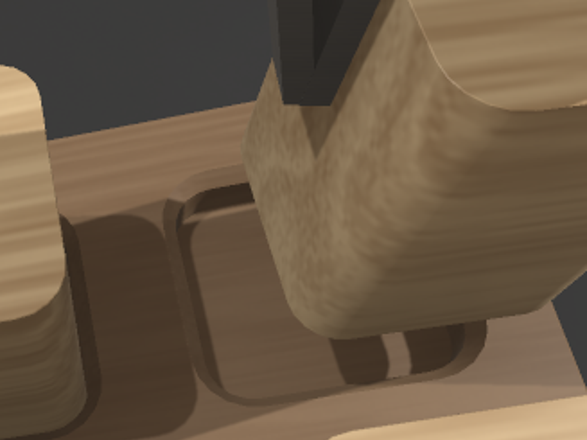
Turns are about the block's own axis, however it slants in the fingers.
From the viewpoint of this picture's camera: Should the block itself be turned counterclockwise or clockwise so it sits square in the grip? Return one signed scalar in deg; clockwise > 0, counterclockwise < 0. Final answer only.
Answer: +8.8
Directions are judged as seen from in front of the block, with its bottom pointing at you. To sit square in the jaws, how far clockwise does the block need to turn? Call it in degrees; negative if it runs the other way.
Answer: -8.8
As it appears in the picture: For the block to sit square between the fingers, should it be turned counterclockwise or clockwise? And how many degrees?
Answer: Clockwise, 8.8°
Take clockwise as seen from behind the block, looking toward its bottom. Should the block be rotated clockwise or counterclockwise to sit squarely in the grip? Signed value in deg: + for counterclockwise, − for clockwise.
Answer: -8.8
